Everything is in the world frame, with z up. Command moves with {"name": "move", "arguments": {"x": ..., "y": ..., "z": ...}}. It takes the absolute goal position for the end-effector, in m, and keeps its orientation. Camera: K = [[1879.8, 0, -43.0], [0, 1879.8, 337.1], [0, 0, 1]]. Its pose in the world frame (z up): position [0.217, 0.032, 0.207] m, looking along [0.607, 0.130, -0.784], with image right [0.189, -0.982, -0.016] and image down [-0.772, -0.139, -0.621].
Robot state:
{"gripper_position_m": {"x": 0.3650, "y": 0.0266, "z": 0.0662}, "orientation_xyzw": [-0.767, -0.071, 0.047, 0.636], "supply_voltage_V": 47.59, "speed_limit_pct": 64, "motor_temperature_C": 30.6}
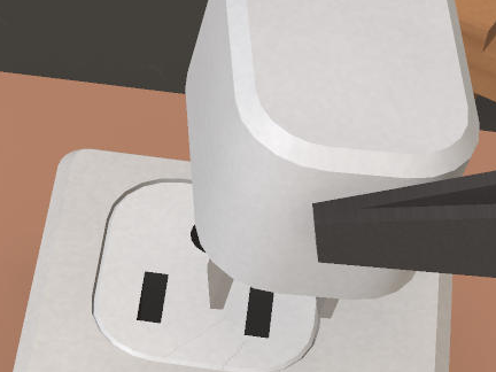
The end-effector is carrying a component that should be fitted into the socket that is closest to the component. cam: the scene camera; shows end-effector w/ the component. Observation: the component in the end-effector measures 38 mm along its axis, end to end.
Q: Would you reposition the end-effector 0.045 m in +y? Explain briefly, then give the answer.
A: Now at {"x": 0.3650, "y": 0.0266, "z": 0.0662}
Move by {"x": 0.0000, "y": 0.0450, "z": 0.0000}
x: 0.3650 + 0.0000 = 0.3650
y: 0.0266 + 0.0450 = 0.0716
z: 0.0662 + 0.0000 = 0.0662
So: {"name": "move", "arguments": {"x": 0.3650, "y": 0.0716, "z": 0.0662}}
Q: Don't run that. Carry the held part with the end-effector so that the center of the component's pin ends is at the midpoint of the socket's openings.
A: {"name": "move", "arguments": {"x": 0.3652, "y": 0.0327, "z": 0.0625}}
